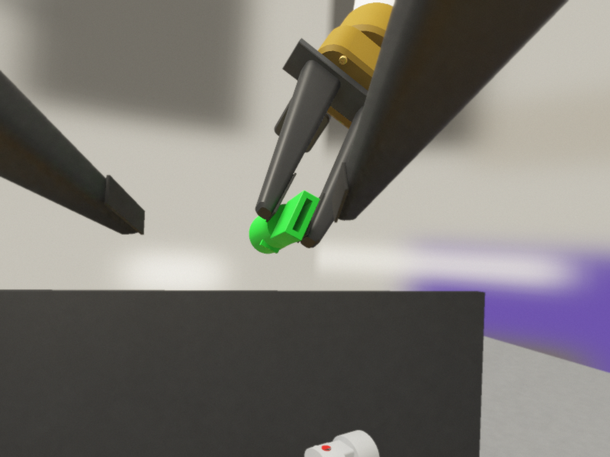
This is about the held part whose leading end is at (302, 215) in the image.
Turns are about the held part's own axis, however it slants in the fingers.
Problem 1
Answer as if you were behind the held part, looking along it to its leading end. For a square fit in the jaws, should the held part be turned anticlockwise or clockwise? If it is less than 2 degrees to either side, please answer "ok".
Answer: Anticlockwise
